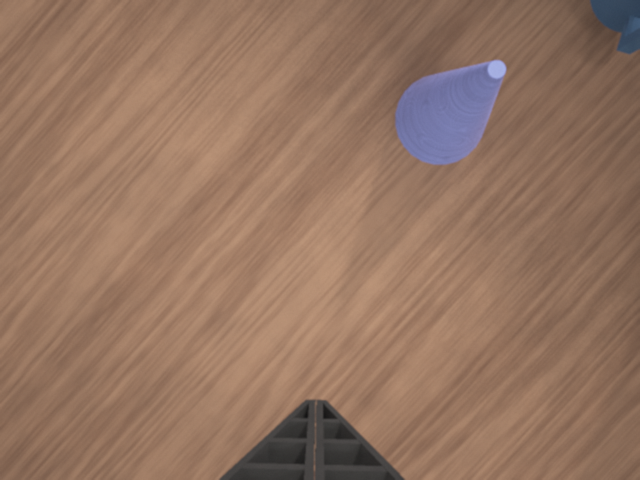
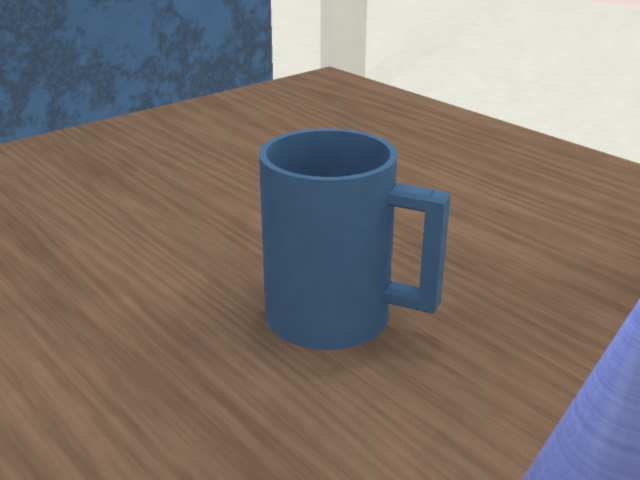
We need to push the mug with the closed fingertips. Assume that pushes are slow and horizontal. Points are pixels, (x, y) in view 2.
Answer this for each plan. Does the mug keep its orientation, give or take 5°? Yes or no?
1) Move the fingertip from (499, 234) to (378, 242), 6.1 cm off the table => No
